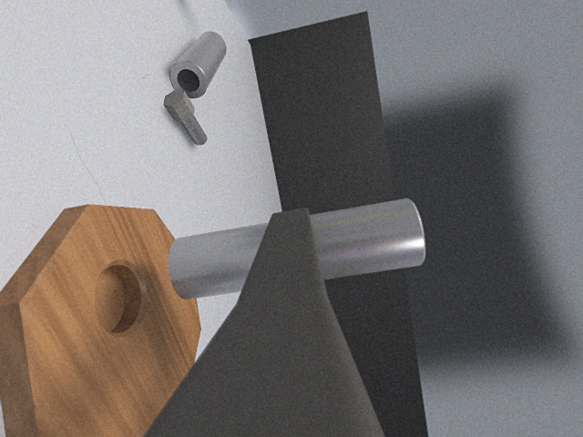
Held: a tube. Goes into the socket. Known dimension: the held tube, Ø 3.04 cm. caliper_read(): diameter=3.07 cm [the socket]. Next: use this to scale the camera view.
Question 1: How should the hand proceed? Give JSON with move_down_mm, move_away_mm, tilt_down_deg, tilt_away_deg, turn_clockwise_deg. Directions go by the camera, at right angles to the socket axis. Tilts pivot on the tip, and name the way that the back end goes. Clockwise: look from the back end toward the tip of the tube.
{"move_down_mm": 9.2, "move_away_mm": -10.9, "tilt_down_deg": 0, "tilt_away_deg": 0, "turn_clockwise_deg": 0}

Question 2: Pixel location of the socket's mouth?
(123, 297)

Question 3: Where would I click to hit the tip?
(185, 267)

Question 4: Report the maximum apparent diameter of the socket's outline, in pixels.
68

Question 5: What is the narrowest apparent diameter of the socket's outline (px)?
47

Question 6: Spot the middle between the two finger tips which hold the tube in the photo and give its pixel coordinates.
(299, 246)

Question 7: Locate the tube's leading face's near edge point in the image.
(168, 269)

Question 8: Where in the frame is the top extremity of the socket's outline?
(121, 264)

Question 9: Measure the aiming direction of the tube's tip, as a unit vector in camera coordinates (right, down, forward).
[-0.98, 0.17, 0.11]

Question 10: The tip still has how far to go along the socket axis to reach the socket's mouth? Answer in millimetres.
25.3 mm

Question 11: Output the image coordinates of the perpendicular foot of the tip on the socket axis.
(175, 289)

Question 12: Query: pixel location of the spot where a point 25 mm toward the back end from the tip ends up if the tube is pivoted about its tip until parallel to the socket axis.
(234, 260)

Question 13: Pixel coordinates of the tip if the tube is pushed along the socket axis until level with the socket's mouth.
(137, 275)
